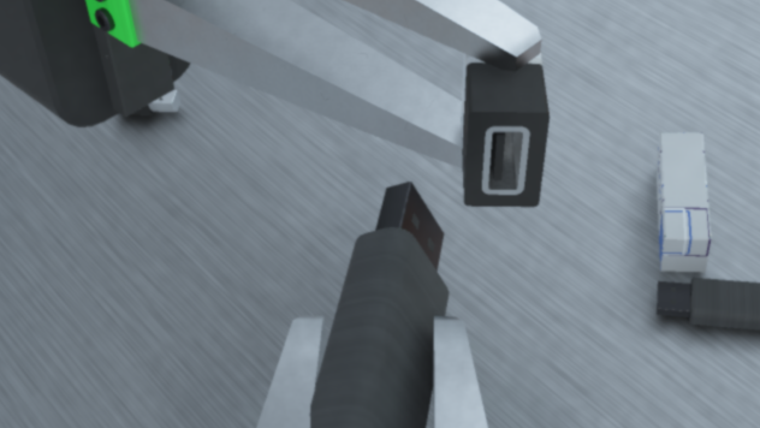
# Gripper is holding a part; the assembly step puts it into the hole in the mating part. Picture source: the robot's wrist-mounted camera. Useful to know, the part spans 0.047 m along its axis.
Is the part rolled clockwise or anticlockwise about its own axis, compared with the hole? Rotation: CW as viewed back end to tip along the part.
anticlockwise
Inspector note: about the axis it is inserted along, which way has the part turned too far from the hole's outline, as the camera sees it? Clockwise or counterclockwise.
counterclockwise
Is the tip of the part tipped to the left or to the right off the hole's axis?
right
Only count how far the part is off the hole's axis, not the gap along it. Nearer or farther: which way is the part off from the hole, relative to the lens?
Farther
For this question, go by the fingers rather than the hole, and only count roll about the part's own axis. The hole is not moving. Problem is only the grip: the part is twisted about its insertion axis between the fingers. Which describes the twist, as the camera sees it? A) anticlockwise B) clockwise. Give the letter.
A
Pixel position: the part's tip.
(415, 210)
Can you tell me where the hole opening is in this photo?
(505, 161)
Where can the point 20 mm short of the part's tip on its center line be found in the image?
(394, 308)
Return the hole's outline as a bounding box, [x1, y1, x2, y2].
[487, 131, 523, 190]
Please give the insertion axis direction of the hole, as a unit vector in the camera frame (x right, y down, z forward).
[0.01, -0.67, 0.74]
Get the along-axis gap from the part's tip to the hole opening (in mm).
9.8
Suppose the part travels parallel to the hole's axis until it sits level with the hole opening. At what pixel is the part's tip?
(416, 168)
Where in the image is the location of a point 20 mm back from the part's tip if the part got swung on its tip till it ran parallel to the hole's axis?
(414, 308)
